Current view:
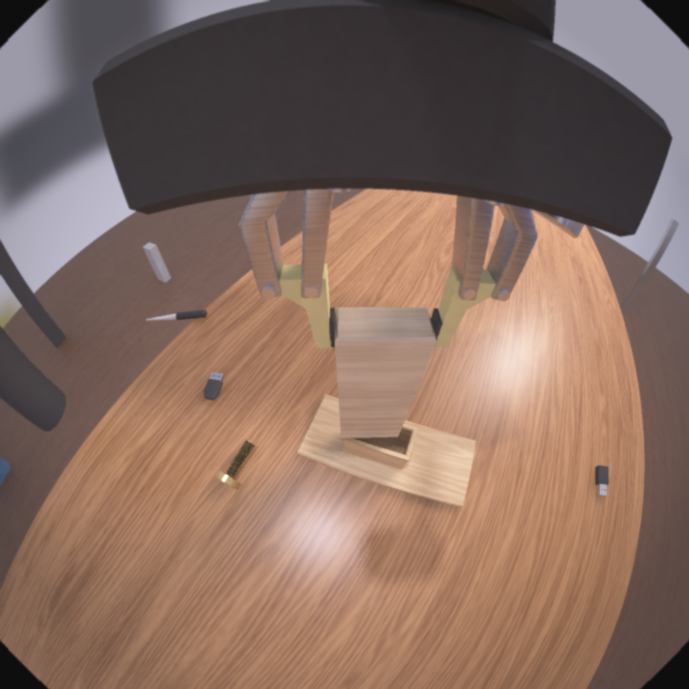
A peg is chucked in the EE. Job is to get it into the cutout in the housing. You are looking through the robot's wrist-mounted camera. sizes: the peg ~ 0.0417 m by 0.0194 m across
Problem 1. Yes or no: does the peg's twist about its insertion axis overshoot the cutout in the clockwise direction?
No

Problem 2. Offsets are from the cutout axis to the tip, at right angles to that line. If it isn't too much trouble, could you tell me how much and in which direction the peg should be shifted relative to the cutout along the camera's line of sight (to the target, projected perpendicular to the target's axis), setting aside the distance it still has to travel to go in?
3.8 mm toward the camera

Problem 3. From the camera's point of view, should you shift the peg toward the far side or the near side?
The near side

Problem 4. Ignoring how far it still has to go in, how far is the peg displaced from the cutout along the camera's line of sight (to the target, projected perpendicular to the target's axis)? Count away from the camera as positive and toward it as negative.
+3.8 mm

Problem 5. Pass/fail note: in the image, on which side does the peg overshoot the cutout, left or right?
Left
